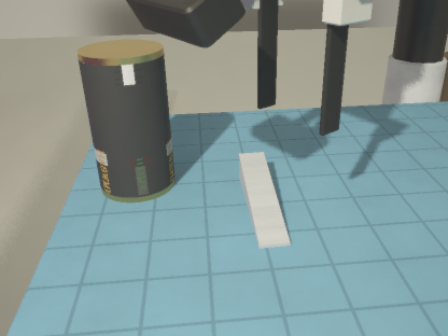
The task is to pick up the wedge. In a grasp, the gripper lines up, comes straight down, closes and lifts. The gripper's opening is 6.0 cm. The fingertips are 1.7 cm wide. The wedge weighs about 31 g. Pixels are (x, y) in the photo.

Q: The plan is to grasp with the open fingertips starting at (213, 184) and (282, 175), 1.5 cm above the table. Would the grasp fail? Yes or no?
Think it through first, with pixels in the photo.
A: Way in: clear.
The fingers overlap it by 0.4 cm from their tips.
Width at the pads: 2.2 cm
Once gripped, the pads press on it head-on.
Weight: about 31 g
Center of mass: (258, 189), 0.7 cm horizontally from the middle of where it's gripped
The pads can hold that.
Answer: No
